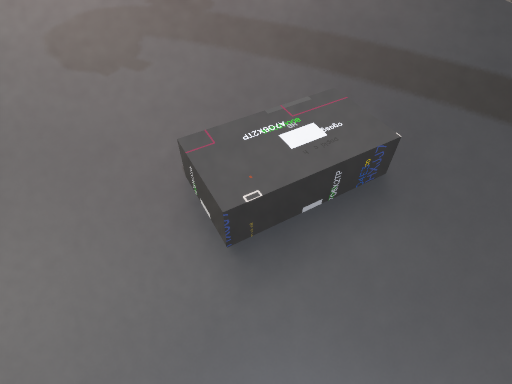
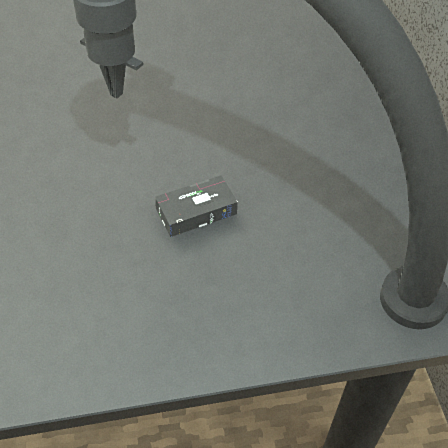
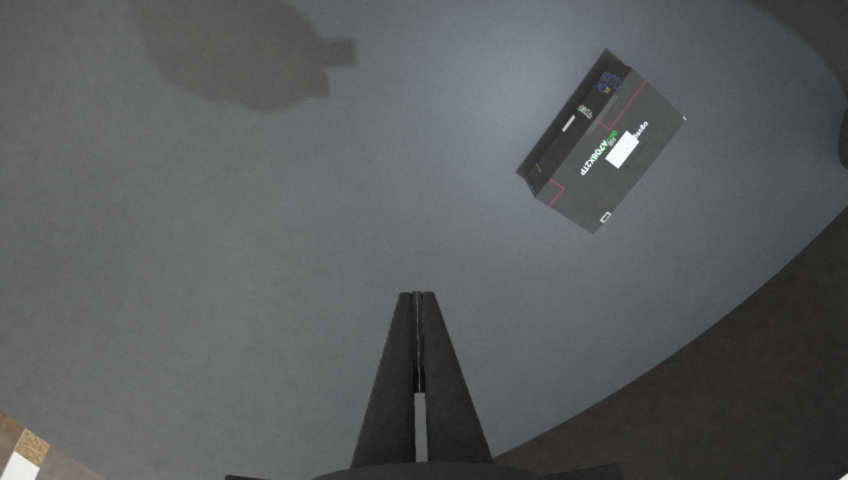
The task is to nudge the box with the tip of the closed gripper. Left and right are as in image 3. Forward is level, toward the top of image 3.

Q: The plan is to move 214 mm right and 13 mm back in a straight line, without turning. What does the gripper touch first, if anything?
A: Nothing
